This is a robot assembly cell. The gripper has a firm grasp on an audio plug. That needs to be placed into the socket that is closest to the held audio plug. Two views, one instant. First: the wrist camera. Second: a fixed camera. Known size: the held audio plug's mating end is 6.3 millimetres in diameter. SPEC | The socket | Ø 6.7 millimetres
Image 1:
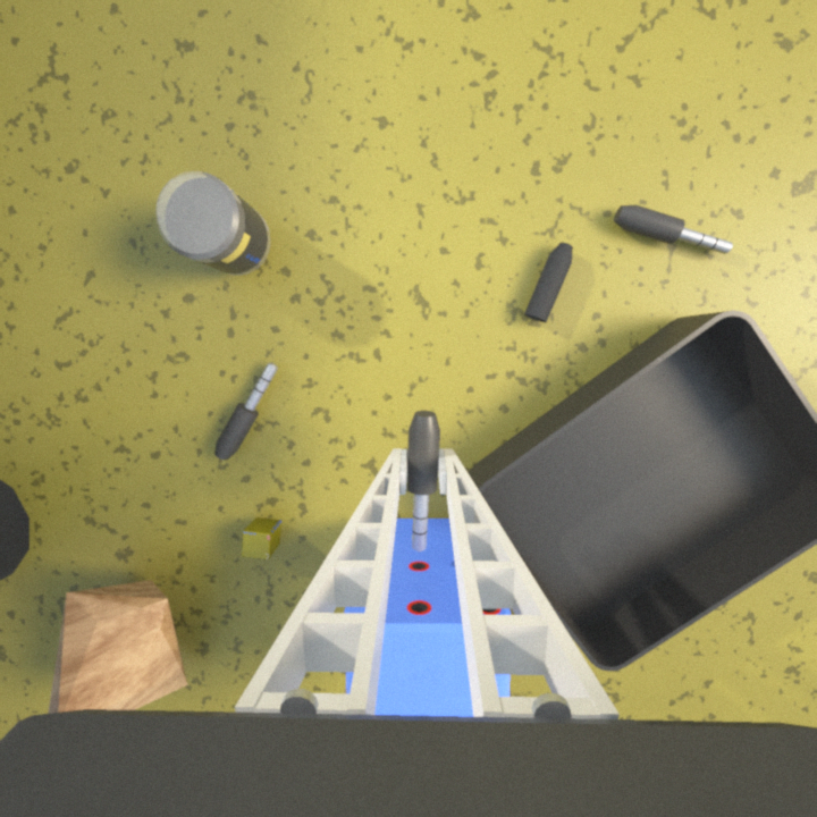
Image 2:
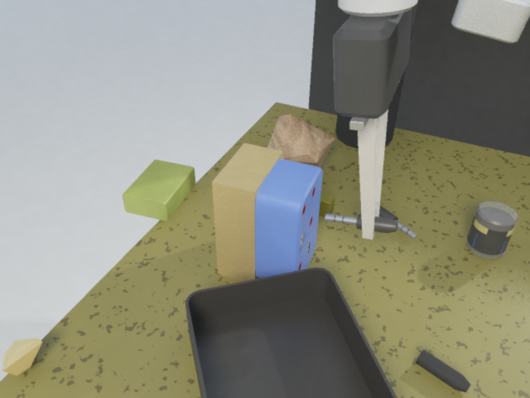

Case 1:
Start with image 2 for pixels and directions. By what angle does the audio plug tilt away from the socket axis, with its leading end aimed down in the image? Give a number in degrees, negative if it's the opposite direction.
6
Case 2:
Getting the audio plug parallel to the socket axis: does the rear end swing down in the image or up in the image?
down
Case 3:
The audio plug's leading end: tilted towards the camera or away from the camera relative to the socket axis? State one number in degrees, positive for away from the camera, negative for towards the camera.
9
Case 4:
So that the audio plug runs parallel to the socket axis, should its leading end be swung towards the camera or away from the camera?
towards
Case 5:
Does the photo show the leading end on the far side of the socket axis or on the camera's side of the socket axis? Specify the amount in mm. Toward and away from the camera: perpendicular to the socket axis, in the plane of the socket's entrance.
5.5 mm to the camera's side
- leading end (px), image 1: (418, 548)
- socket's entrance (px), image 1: (419, 566)
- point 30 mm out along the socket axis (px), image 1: (418, 504)
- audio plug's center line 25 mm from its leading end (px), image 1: (421, 498)
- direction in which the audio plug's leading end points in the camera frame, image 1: [-0.03, 0.95, 0.31]
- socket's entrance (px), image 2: (311, 221)
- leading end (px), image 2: (325, 217)
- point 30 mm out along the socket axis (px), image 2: (343, 229)
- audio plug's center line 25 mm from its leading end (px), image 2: (352, 220)
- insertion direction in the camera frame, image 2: [-0.93, -0.23, 0.28]
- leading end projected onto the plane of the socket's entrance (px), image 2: (311, 213)
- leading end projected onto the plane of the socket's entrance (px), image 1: (419, 575)
